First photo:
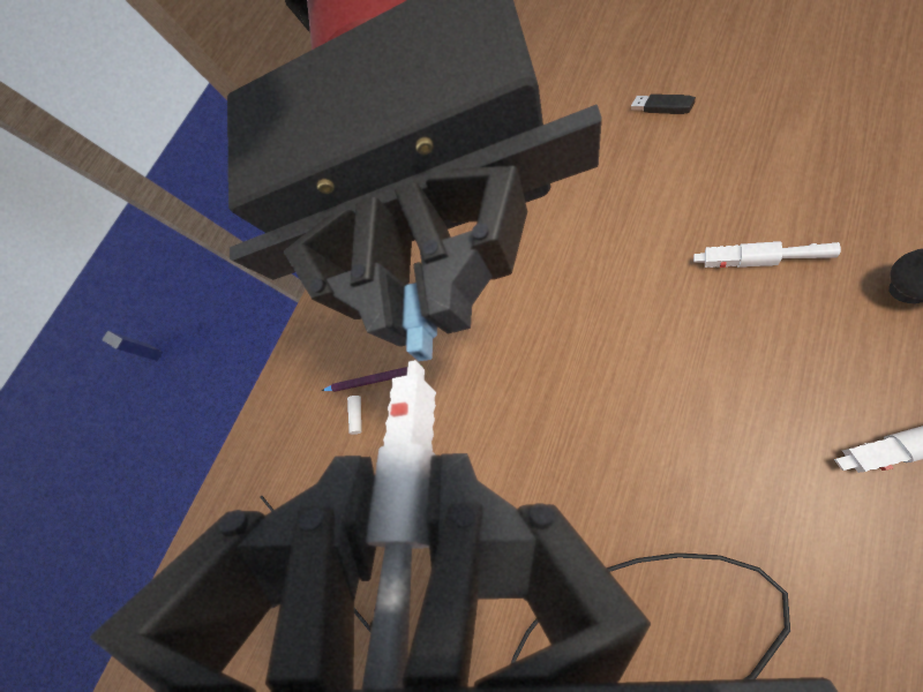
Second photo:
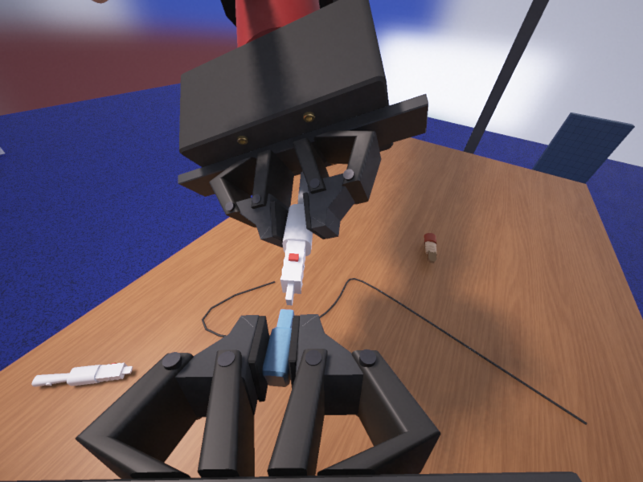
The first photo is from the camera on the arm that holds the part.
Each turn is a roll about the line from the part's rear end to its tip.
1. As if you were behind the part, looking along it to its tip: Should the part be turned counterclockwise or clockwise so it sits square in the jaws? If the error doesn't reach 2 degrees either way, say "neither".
clockwise
